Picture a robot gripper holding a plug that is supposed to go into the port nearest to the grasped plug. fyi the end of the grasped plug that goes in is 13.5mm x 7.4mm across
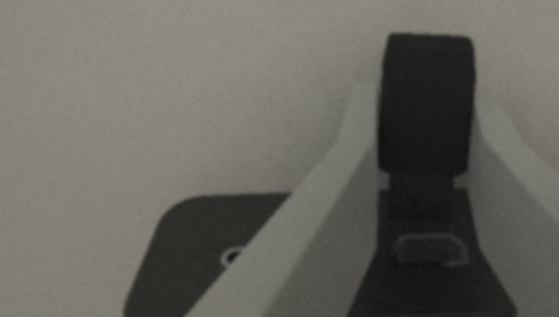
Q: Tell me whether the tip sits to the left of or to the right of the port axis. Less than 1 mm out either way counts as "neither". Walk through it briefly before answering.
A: Tip at (418, 210), port at (428, 249)
Gap along the axis ≈ 5.5 mm
Pushed straight in, it lands at (417, 232)
Its miss has a component of 11.4 px to the left
Scale that way ≈ 4.64 px/mm
Offset = 11.4 / 4.64 = 2.5 mm
Answer: Left
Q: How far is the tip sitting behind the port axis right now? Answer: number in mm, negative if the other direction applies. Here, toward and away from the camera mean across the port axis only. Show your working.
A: Tip at (418, 210), port at (428, 249)
Gap along the axis ≈ 5.5 mm
Pushed straight in, it lands at (417, 232)
Its miss has a component of 17.4 px away from the viewer
Scale that way ≈ 3.07 px/mm
Offset = 17.4 / 3.07 = 5.7 mm
Answer: 5.7
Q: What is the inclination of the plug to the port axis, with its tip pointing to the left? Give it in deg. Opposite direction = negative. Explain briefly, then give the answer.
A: Tip at (418, 210)
30 mm back along its center line: (427, 85)
If it were straight, that would be at (420, 85)
The difference has a component of 6.8 px to the right
At about 4.92 px/mm, that's 6.8 / 4.92 = 1.4 mm
Its rear end leans asin(1.4 / 30) = 3° that way, so its tip points to the left
Answer: 3
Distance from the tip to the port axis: 6.2 mm
